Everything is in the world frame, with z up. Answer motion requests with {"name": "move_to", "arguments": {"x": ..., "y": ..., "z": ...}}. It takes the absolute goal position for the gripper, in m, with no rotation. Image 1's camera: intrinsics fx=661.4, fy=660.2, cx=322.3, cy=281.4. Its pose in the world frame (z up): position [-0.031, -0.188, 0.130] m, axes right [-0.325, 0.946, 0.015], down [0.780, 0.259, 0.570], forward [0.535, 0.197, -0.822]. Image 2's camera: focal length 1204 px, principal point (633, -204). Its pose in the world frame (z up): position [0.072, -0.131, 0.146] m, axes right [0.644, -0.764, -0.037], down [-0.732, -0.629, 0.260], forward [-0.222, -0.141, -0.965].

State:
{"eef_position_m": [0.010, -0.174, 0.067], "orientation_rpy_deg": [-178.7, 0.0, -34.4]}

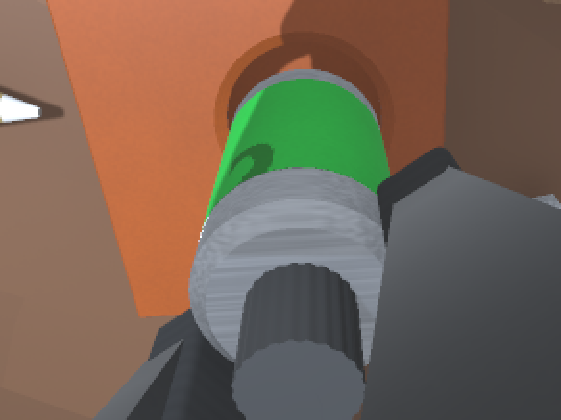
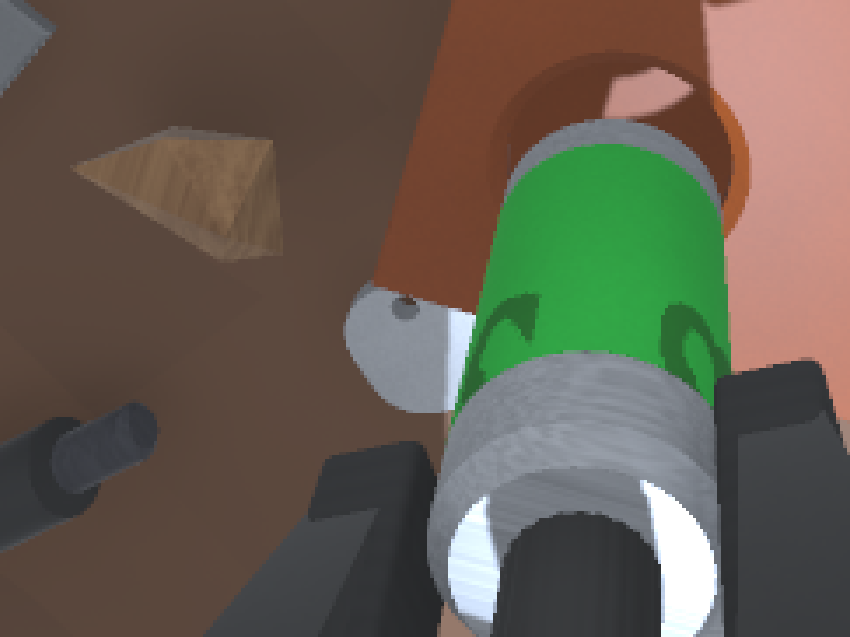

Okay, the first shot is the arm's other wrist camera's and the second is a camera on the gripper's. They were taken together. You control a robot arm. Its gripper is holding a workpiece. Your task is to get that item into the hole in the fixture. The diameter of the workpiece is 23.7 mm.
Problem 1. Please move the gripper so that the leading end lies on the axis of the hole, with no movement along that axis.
{"name": "move_to", "arguments": {"x": 0.010, "y": -0.174, "z": 0.067}}
